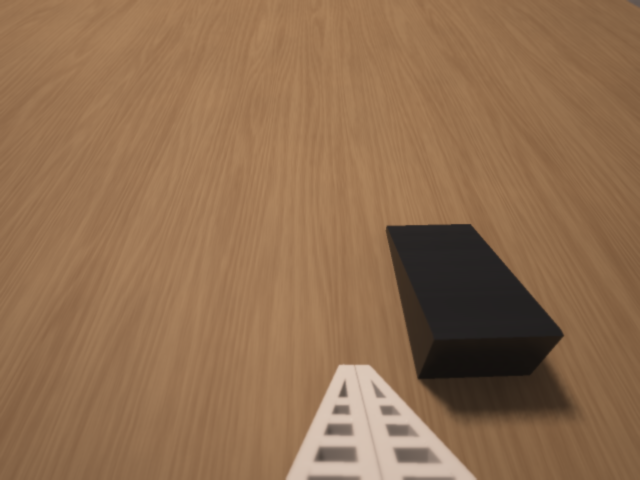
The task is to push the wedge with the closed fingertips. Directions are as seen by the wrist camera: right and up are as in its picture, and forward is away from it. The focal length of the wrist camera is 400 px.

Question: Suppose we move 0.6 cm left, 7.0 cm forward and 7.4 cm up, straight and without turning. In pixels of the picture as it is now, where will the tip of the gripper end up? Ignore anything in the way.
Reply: (328, 168)

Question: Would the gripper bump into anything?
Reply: No
